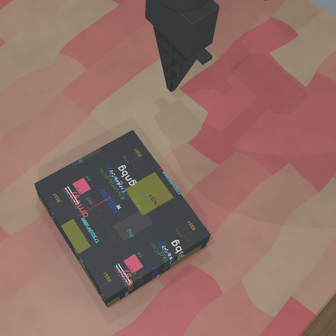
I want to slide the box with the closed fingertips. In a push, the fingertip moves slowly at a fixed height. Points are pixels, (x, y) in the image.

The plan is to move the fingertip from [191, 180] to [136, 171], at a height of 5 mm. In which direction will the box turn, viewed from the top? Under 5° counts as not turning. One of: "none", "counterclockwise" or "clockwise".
counterclockwise

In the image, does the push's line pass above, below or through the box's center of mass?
Above it

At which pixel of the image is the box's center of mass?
[120, 214]
